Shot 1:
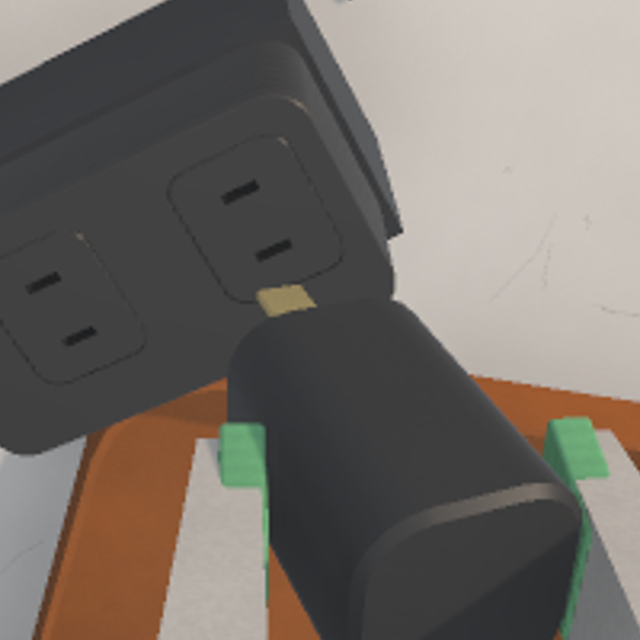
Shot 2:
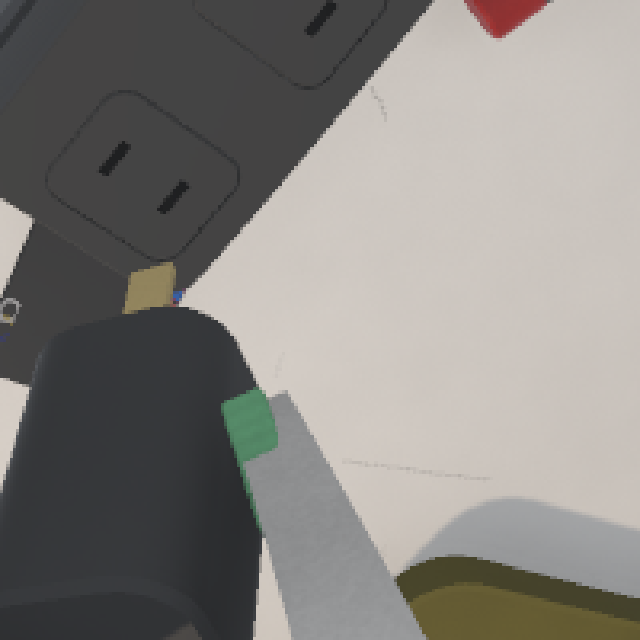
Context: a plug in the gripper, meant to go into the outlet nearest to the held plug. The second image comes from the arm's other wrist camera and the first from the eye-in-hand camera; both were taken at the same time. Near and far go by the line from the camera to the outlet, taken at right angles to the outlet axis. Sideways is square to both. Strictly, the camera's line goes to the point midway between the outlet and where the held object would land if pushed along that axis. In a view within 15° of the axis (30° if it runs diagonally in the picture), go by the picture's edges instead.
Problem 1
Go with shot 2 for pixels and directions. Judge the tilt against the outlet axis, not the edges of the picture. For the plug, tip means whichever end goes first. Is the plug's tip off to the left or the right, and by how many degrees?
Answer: The right, 17°
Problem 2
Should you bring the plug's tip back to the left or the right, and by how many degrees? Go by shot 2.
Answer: The left, 17°
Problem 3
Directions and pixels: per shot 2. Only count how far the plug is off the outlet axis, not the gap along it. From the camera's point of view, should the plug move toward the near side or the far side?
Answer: Toward the near side.
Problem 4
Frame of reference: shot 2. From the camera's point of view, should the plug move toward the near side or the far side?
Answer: Toward the near side.
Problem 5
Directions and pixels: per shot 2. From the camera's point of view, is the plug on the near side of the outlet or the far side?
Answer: The far side.
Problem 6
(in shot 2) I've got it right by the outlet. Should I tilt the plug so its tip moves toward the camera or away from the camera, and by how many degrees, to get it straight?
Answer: Tip away from the camera, 5°
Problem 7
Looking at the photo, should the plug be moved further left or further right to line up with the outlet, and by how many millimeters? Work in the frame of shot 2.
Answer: Further right, 2.0 mm
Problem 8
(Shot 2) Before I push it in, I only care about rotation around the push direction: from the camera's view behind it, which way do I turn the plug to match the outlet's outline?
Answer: Counterclockwise
